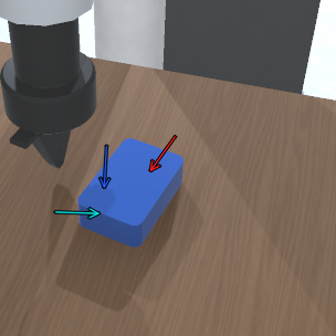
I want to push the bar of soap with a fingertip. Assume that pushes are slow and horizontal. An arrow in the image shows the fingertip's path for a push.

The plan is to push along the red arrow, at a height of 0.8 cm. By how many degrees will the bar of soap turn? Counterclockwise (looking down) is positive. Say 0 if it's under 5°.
0
